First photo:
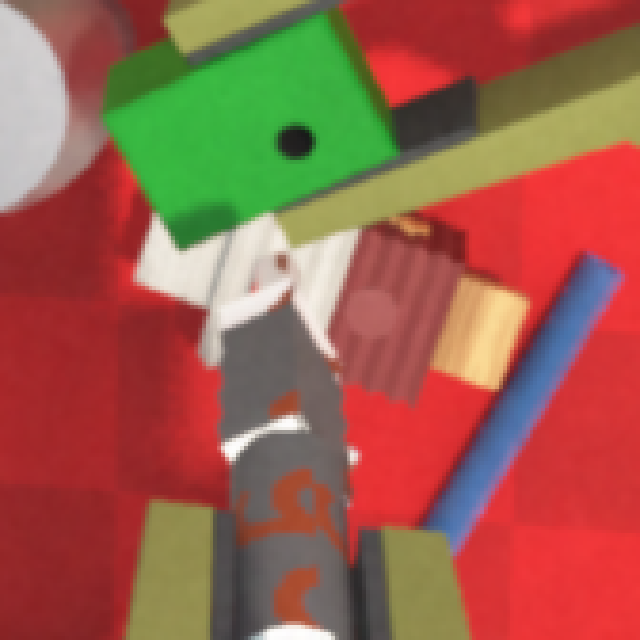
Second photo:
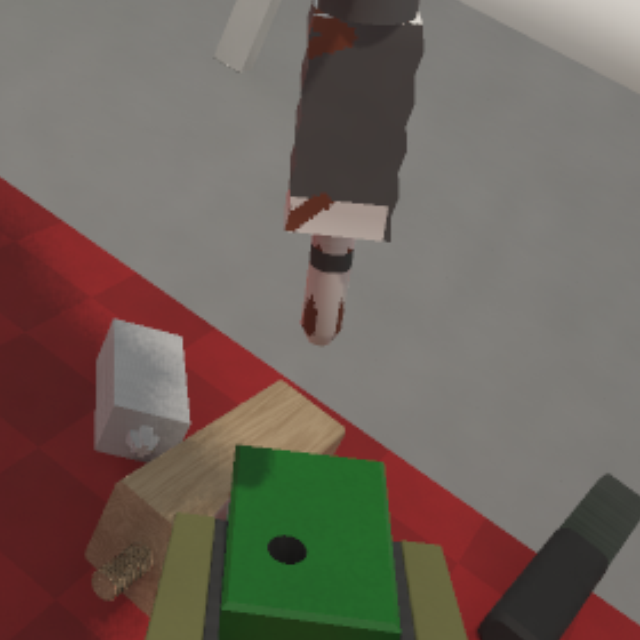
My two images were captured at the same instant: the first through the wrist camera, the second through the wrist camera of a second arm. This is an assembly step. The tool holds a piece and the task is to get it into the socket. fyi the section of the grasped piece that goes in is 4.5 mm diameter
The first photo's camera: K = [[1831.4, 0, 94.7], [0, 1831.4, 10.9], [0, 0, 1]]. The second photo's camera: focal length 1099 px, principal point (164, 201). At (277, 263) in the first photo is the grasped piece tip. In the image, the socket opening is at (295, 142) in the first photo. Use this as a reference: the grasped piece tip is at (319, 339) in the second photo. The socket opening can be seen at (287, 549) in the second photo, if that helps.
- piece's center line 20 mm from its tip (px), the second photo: (342, 177)
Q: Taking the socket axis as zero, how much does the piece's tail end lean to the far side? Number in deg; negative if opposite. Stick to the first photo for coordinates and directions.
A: 0
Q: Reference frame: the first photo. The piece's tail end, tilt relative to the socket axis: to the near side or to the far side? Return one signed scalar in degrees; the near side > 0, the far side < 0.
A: 0
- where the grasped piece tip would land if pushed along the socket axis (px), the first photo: (272, 148)
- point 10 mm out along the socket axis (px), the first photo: (298, 178)
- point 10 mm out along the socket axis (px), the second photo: (296, 485)
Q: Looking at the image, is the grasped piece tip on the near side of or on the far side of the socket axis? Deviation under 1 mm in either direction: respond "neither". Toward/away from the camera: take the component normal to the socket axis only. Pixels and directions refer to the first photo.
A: neither
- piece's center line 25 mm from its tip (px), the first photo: (283, 394)
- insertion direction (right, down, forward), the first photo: [0.07, -0.35, 0.93]
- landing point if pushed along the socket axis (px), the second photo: (291, 533)
